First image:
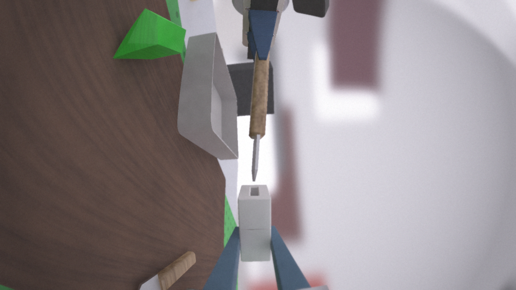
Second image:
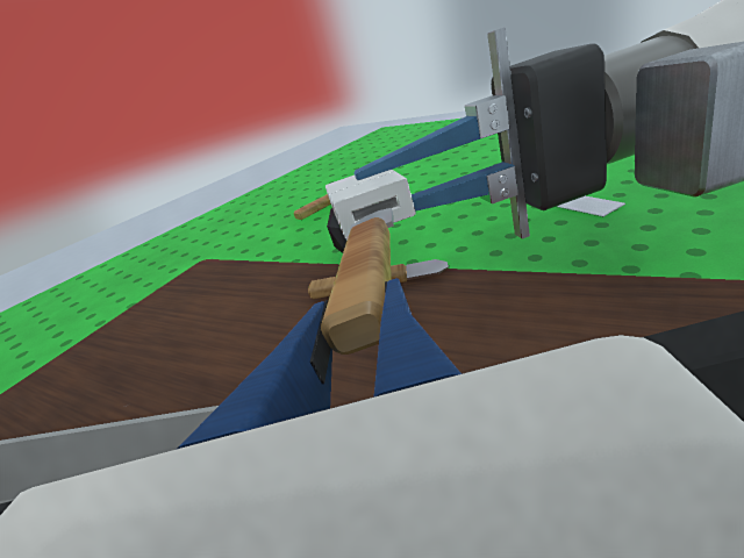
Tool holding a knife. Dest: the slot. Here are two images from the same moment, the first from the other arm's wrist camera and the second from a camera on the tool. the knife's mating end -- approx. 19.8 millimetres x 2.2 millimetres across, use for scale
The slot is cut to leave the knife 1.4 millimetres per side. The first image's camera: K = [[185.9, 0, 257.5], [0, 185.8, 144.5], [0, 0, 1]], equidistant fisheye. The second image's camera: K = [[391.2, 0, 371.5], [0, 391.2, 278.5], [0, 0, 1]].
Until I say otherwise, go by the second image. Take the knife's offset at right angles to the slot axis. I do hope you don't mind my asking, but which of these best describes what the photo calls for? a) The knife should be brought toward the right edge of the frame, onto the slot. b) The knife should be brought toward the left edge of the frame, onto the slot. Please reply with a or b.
a

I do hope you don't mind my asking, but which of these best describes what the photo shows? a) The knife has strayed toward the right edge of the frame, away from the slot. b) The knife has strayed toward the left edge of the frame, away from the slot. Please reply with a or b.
b

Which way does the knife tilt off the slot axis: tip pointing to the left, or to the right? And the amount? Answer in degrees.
right, 13.1°

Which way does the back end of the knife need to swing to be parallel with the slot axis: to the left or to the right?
right

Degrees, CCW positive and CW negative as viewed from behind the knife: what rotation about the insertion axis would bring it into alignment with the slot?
-7.1°

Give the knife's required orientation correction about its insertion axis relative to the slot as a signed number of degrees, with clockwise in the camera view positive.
7.1°

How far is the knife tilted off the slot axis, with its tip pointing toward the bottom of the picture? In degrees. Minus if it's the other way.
1.0

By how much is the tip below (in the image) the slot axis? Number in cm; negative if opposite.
0.10

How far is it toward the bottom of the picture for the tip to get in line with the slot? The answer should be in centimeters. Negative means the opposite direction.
-0.10

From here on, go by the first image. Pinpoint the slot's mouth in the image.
(254, 190)

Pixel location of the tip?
(253, 181)

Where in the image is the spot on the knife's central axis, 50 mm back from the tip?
(258, 112)

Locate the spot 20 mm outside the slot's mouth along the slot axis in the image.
(253, 161)

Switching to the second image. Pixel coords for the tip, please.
(372, 214)

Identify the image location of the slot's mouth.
(375, 209)

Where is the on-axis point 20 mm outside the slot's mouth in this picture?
(384, 220)

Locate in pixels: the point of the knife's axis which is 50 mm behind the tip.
(367, 248)

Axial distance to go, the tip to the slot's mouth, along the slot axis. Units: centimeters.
0.56 cm

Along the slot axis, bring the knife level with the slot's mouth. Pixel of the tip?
(370, 211)

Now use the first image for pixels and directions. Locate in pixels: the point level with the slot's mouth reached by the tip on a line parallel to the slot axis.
(253, 189)

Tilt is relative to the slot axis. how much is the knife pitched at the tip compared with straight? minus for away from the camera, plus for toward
+12.3°
